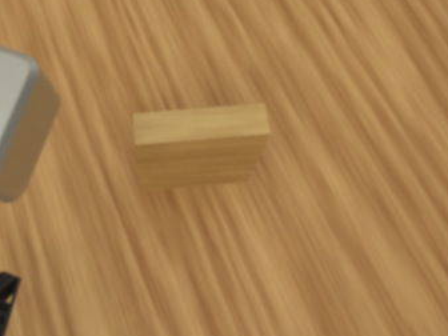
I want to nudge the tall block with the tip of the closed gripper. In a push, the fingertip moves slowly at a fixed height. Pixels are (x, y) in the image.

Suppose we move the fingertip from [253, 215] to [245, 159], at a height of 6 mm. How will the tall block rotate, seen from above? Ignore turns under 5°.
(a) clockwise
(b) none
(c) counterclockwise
c
